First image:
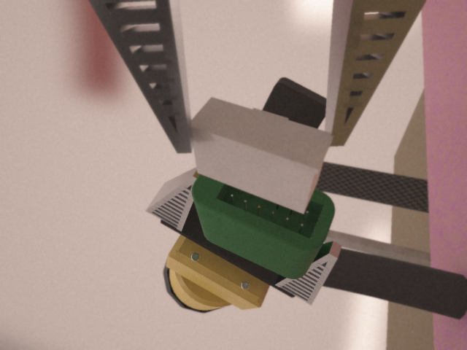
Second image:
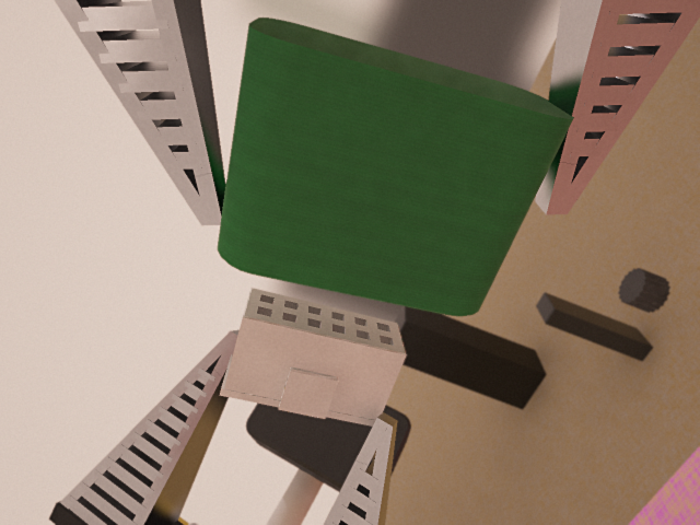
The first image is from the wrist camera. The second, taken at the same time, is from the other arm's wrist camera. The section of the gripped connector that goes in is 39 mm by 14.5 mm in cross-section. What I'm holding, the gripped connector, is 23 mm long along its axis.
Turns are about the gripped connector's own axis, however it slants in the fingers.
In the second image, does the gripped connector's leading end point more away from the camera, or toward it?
toward

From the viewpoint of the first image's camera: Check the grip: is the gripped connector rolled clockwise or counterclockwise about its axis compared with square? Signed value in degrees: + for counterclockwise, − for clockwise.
-28
